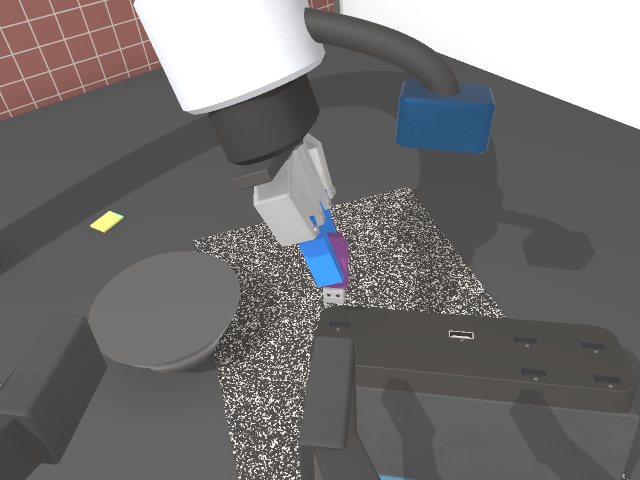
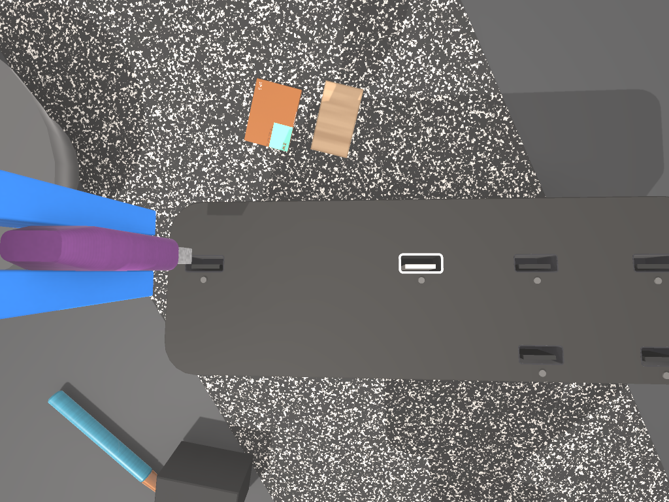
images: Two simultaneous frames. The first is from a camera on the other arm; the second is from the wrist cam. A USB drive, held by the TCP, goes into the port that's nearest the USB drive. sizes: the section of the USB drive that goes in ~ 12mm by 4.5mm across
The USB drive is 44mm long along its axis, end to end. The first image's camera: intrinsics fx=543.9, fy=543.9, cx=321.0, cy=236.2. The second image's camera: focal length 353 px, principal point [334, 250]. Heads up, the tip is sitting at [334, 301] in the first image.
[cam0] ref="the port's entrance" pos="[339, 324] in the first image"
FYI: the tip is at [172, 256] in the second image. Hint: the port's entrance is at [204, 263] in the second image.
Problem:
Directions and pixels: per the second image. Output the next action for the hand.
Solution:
Swing the USB drive's rear end 3 degrees up in the image, pivoting on its tip. Move the USB drive 1 mm down in the image and 3 mm toward the camera. Then guide it straight in.
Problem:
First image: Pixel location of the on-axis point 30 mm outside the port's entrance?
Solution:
[338, 280]
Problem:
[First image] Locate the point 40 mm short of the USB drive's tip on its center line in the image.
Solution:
[332, 241]
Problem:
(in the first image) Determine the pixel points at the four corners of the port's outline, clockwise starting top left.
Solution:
[329, 321], [350, 322], [349, 327], [328, 325]
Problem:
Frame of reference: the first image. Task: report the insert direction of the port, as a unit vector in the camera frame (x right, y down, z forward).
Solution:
[0.03, 0.90, 0.43]
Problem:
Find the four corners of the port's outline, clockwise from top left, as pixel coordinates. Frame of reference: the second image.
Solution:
[186, 256], [223, 255], [222, 271], [185, 271]
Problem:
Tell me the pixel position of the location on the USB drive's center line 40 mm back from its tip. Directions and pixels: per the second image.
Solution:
[53, 247]
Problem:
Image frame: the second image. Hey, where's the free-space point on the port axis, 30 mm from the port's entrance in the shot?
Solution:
[152, 255]
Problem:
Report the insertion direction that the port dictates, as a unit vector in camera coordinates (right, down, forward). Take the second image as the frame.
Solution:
[0.07, 0.10, 0.99]
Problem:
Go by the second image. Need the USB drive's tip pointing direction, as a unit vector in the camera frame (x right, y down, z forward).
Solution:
[0.07, 0.05, 1.00]
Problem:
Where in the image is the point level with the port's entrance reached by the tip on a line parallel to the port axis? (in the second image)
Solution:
[195, 260]
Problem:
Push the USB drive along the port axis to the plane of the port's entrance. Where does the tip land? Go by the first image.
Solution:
[334, 322]
